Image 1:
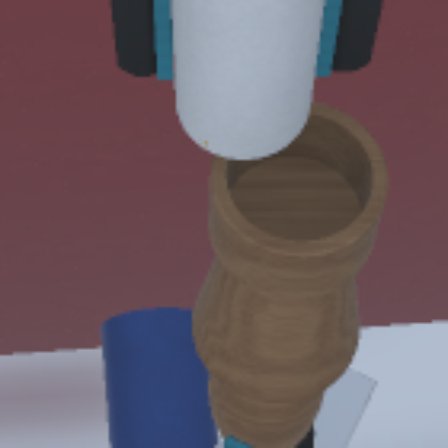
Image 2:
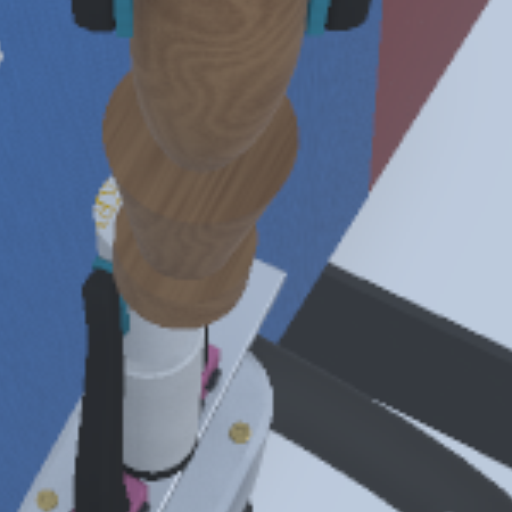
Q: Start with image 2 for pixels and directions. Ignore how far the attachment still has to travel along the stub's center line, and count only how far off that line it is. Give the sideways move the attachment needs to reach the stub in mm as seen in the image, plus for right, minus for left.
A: -4.9 mm

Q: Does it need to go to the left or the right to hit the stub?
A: left

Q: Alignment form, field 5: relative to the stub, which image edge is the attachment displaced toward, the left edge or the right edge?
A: Right edge

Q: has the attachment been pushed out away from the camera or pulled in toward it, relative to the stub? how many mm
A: pulled in toward the camera, 8.9 mm

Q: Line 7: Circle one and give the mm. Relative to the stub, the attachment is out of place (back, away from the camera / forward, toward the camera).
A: Forward, toward the camera, 8.9 mm

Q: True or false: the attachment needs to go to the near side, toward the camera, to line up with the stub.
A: False

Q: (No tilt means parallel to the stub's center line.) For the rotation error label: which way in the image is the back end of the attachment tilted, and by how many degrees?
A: Right, 3°

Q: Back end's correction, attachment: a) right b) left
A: b

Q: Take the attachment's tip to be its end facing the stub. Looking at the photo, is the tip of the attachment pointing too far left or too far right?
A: It's pointing too far left.
